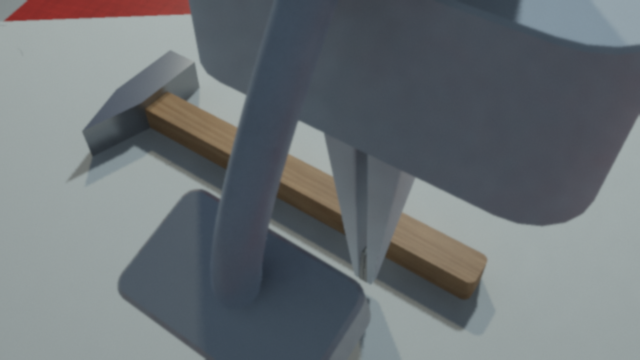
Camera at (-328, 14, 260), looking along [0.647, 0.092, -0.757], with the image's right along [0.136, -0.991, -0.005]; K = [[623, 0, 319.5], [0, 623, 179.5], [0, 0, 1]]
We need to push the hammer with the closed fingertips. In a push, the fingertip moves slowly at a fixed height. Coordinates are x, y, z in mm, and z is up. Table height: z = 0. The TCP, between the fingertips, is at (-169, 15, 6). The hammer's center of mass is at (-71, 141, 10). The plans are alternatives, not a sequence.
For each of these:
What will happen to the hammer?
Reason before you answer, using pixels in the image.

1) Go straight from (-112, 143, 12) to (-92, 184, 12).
Center of mass: (168, 108)
Path: (141, 157) to (84, 123)
Looking along the push, its line passes 38 mm left of the center of mass.
Pushing on the left turns it clockwise.
Answer: It slides, and turns clockwise by about 20° (seen from above).

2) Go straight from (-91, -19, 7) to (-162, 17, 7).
Center of mass: (168, 108)
Path: (440, 163) to (363, 264)
Looking along the push, its line passes 151 mm left of the center of mass.
Pushing on the left turns it clockwise.
Answer: It slides, and turns clockwise by about 10° (seen from above).

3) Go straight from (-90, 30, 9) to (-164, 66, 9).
Center of mass: (168, 108)
Path: (352, 151) to (262, 255)
Looking along the push, its line passes 108 mm left of the center of mass.
Pushing on the left turns it clockwise.
Answer: It slides, and turns clockwise by about 25° (seen from above).

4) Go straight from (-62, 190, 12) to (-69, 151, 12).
Center of mass: (168, 108)
Path: (92, 89) to (152, 103)
The line of the push goes through the center of mass.
That leaves almost no lever to turn it.
Answer: It slides along with almost no turn.

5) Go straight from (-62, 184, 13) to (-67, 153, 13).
Center of mass: (168, 108)
Path: (101, 87) to (148, 98)
Looking along the push, its line passes 1 mm left of the center of mass.
That leaves almost no lever to turn it.
Answer: It slides along with almost no turn.

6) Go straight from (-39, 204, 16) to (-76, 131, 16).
Center of mass: (168, 108)
Path: (82, 57) to (179, 108)
The line of the push goes through the center of mass.
That leaves almost no lever to turn it.
Answer: It slides along with almost no turn.

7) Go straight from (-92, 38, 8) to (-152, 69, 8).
Center of mass: (168, 108)
Path: (337, 153) to (261, 235)
Looking along the push, its line passes 101 mm left of the center of mass.
Pushing on the left turns it clockwise.
Answer: It slides, and turns clockwise by about 25° (seen from above).

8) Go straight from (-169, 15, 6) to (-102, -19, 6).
Center of mass: (168, 108)
Path: (365, 277) to (439, 178)
Looking along the push, its line passes 156 mm right of the center of mass.
Pushing on the right turns it counterclockwise.
Answer: It slides, and turns counterclockwise by about 20° (seen from above).
